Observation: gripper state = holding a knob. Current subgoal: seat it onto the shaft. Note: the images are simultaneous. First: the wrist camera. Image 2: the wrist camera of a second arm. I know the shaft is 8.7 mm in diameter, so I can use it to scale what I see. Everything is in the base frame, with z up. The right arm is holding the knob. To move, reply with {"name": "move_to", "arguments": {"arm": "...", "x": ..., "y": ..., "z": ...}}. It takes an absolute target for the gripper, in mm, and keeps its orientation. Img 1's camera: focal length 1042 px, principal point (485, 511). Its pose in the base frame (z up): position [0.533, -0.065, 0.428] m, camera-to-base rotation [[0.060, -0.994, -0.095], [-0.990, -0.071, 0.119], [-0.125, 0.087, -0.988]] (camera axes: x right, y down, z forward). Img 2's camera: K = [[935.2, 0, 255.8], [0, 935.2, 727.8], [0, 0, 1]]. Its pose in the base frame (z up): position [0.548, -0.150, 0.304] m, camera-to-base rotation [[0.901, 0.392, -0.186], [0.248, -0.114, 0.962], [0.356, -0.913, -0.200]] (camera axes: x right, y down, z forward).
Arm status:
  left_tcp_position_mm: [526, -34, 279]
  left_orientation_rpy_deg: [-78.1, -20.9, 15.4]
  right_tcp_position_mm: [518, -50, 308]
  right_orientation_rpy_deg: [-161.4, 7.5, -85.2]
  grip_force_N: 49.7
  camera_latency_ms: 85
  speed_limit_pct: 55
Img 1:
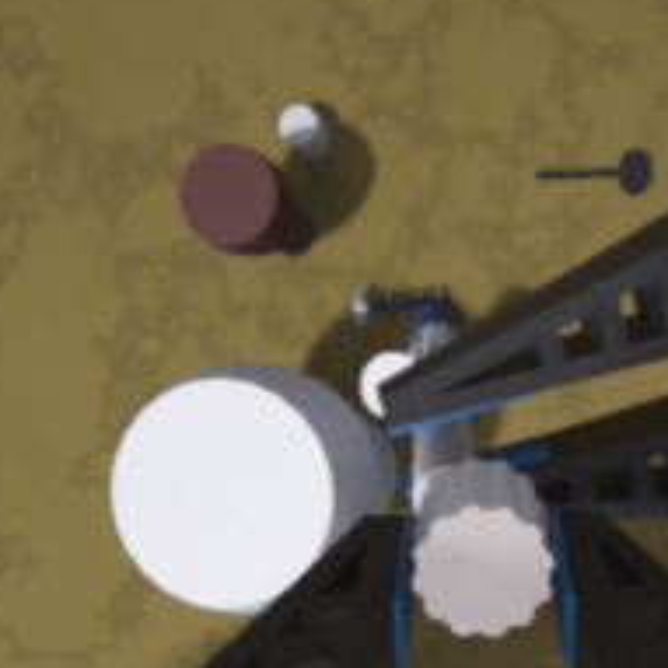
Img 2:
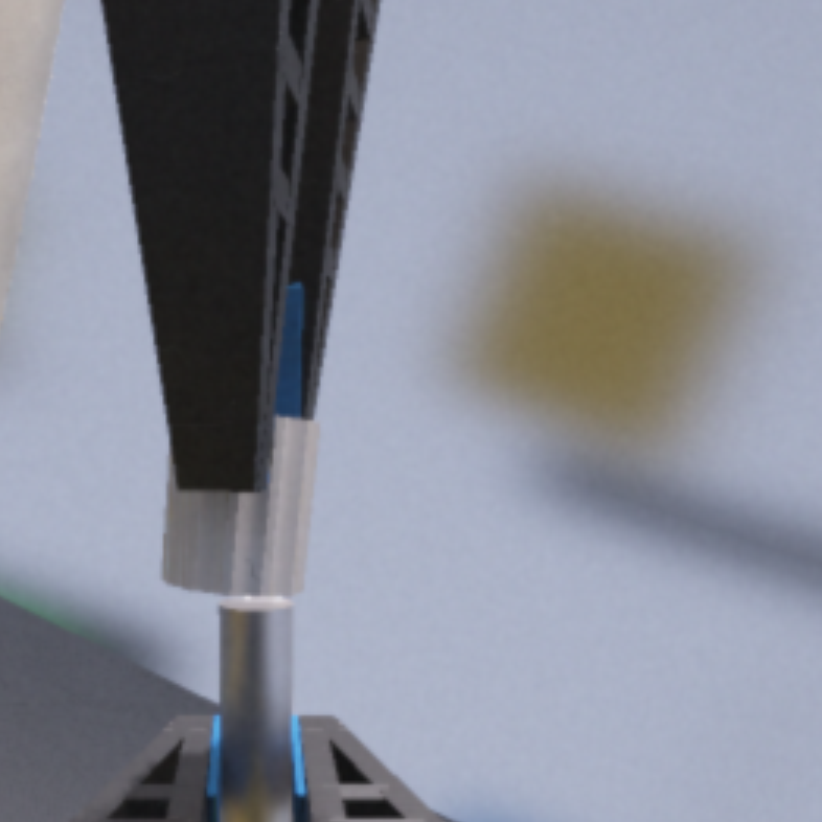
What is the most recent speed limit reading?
55%
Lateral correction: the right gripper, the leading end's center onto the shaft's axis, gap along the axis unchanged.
{"name": "move_to", "arguments": {"arm": "right", "x": 519, "y": -46, "z": 309}}
